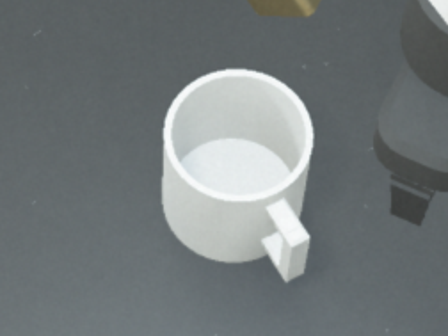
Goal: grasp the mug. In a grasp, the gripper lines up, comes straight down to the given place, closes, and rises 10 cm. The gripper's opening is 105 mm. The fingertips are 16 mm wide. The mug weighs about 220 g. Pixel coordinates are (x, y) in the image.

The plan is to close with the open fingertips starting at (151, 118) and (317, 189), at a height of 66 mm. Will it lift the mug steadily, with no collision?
Yes.
